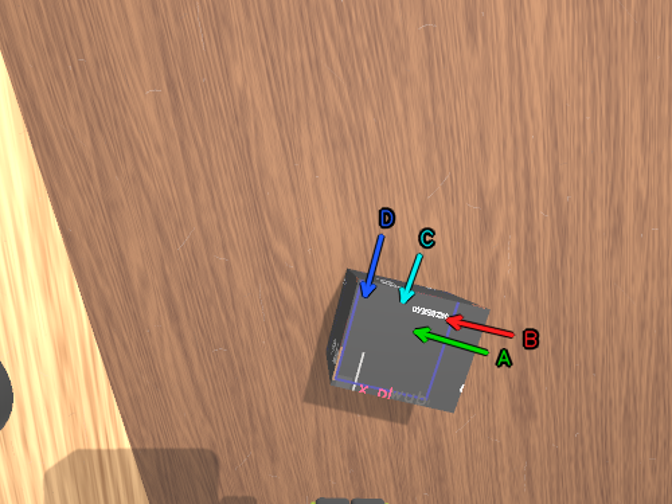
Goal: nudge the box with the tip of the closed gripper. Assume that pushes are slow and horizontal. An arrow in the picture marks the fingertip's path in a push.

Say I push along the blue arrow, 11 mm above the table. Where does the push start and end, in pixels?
From [381, 236] to [365, 295]

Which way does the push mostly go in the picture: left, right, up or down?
down

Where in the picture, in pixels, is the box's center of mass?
[395, 333]

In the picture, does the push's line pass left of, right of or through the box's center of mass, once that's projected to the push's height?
Left of it

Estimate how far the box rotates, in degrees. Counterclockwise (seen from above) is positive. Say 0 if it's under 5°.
13
